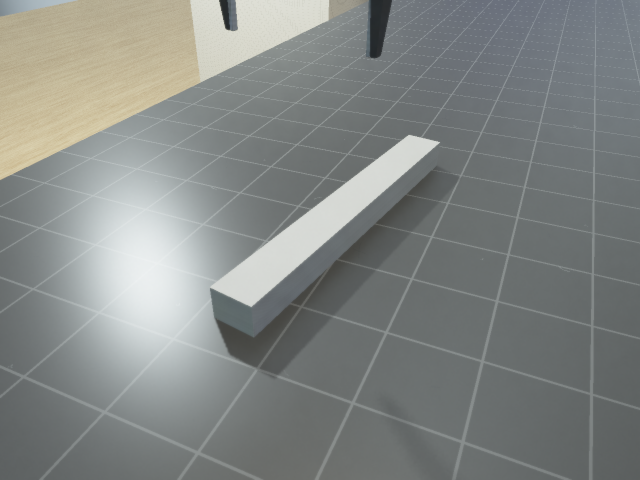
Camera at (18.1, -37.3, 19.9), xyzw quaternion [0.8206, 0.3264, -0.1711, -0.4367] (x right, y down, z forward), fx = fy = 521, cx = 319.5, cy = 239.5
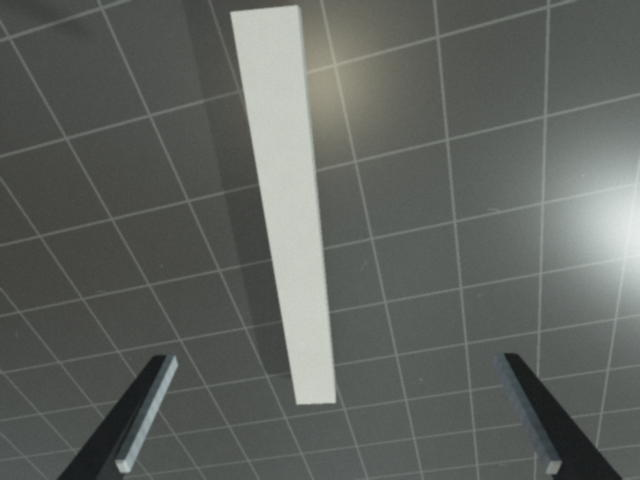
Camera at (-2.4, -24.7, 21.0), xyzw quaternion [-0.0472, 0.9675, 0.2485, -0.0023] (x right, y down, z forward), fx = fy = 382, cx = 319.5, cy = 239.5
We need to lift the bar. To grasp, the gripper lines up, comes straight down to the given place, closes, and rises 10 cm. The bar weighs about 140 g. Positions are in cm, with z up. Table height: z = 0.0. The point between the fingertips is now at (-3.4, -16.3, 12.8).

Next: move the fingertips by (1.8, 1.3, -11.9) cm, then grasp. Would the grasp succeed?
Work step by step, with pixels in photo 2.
Open fingertips: (218, 219) and (377, 216)
Their height above the table: 0.9 cm
Way in: clear.
The fingers overlap it by 1.2 cm from their tips.
Width at the pads: 2.8 cm
Once gripped, the pads press on it head-on.
Weight: about 140 g
Center of mass: (298, 249), 2.1 cm horizontally from the middle of where it's gripped
The pads can hold that.
Answer: Yes.

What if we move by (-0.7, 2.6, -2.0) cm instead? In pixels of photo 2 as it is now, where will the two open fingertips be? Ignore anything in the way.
(218, 370) and (468, 369)

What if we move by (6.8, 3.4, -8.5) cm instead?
(109, 274) and (284, 272)

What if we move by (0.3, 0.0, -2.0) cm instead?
(187, 315) and (460, 312)

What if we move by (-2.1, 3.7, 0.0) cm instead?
(247, 441) and (519, 441)

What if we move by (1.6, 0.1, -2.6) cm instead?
(158, 302) and (420, 299)

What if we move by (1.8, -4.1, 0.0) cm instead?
(87, 233) and (470, 227)

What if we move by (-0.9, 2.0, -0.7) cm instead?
(217, 388) and (493, 387)

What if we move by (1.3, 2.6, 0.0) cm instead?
(144, 413) and (428, 413)
